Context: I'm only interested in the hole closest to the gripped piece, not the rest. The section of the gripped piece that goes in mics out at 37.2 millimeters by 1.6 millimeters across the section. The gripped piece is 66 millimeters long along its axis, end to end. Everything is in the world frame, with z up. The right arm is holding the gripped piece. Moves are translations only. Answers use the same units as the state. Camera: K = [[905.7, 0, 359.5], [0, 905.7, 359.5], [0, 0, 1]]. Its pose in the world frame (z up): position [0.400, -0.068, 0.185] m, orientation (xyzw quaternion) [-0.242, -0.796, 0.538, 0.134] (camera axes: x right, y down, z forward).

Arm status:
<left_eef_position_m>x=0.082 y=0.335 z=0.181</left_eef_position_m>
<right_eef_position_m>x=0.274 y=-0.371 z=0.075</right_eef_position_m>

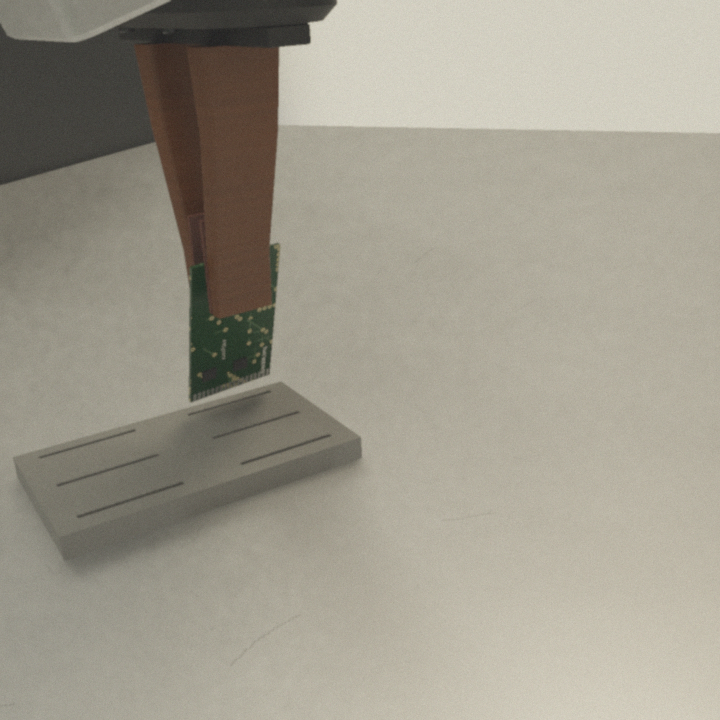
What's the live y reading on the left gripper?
0.335
